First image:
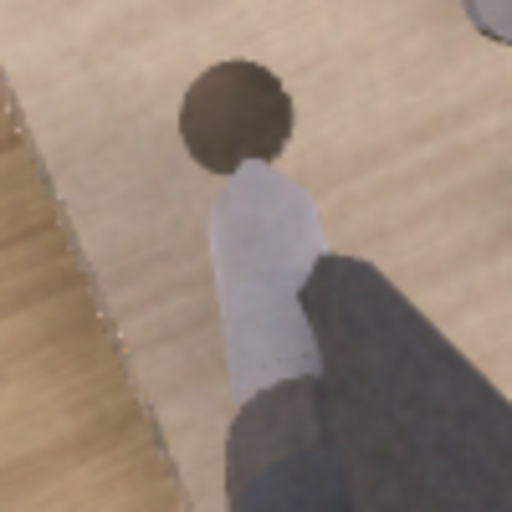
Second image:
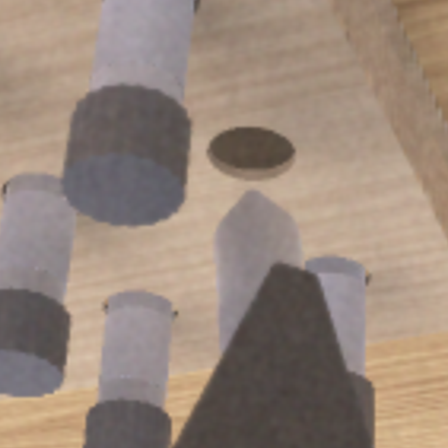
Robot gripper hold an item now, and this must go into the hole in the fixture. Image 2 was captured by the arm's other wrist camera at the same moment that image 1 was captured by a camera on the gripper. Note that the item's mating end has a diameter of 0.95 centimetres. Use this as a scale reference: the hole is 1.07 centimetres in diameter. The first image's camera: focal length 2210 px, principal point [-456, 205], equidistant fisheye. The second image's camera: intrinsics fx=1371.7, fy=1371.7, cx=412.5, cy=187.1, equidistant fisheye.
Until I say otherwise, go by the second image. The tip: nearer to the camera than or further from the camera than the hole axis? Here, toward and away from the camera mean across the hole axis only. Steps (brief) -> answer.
The second image: tip at [252, 198], hole at [251, 154]
The first image: tip at [252, 169], hole at [237, 119]
Let g be the gap along the axis, d the offset away from the second image's camera, and s the offset to the right in the second image
s ≈ 0.5 mm
In the second image it looks 5.0 mm out along the axis: 0.79 g + 0.61 d = 5.0
In the first image it looks 3.0 mm across the axis (down is positive): -0.85 d + 0.53 s = 3.0
Solving: g = 8.8 mm, d = -3.2 mm
So: Nearer
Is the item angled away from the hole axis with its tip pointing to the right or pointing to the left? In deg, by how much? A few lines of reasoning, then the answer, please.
Tip at [252, 198]
10 mm back along its center line: [257, 247]
If it were straight, that would be at [248, 271]
The difference has a component of 7.8 px to the right
At about 9.12 px/mm, that's 7.8 / 9.12 = 0.9 mm
Its back end leans asin(0.9 / 10) = 5° that way, so its tip points to the left
So: Left, 5°
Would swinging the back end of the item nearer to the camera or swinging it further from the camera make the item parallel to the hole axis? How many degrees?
Further, 23°
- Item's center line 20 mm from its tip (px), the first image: [279, 302]
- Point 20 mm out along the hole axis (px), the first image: [288, 151]
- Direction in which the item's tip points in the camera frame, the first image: [0.16, -0.54, 0.83]
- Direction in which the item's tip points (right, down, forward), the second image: [-0.15, -0.52, 0.84]
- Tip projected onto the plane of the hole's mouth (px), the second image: [256, 138]
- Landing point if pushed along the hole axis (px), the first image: [231, 154]
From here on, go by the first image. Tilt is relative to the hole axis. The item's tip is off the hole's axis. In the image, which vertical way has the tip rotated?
Up
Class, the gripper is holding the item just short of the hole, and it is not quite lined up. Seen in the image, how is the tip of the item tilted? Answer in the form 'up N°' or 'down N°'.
up 23°
